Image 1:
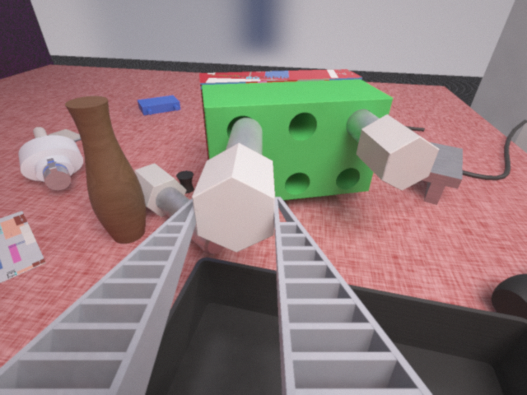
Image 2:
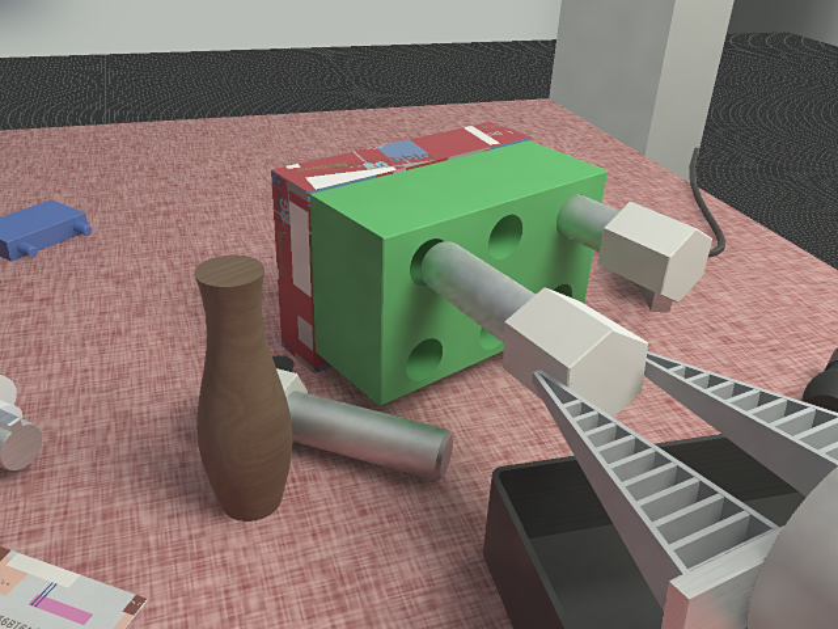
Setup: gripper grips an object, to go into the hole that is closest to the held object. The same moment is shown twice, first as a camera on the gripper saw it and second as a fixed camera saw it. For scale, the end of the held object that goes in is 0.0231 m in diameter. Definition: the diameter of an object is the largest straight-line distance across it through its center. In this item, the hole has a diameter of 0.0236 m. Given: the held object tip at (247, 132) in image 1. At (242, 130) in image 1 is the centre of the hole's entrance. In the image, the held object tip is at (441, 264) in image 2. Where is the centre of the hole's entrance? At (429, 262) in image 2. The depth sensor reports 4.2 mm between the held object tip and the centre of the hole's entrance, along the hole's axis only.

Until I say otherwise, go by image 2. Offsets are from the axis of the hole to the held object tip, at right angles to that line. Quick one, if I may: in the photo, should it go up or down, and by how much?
Down, 2 mm

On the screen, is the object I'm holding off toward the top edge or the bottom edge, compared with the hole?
top

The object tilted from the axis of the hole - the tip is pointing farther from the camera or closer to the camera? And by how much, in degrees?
farther, 12°

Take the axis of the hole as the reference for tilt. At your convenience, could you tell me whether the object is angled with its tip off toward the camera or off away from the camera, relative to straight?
Away
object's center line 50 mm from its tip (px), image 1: (243, 157)
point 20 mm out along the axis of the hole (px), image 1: (246, 141)
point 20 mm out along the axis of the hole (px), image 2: (458, 279)
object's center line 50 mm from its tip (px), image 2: (500, 306)
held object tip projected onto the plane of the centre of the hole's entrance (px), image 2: (435, 260)
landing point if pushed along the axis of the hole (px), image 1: (246, 130)

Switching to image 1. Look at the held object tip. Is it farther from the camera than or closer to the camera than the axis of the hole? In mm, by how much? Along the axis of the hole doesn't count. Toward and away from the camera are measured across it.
farther, 1 mm

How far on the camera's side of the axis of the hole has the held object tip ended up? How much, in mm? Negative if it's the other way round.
-1

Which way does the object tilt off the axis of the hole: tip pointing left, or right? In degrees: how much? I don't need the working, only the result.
right, 9°
